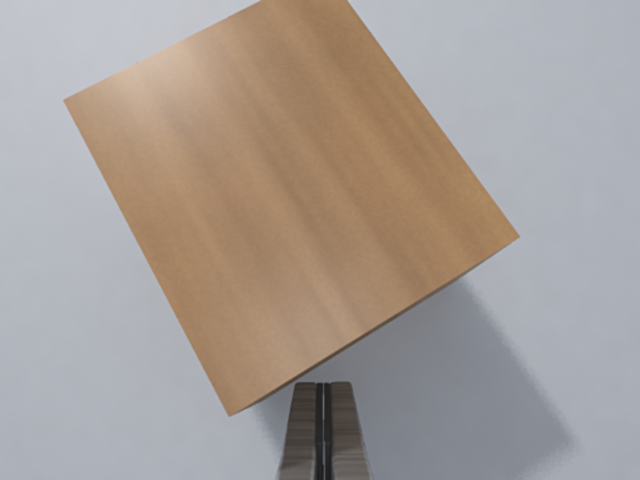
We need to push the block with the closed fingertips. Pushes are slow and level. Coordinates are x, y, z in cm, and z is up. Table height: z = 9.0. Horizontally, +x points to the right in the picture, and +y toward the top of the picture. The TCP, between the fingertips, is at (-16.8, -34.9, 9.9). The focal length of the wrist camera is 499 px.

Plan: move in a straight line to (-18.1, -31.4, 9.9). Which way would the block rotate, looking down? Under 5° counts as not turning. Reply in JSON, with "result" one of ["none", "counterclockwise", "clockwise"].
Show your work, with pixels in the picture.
The push goes from (323, 419) to (276, 287).
In the picture, it goes mostly up.
The center of mass is at (290, 206). Projected to the push's height, it's at (294, 225).
The push's line passes left of the center of mass.
Pushing up, left of the center of mass, turns it clockwise.
Answer: {"result": "clockwise"}
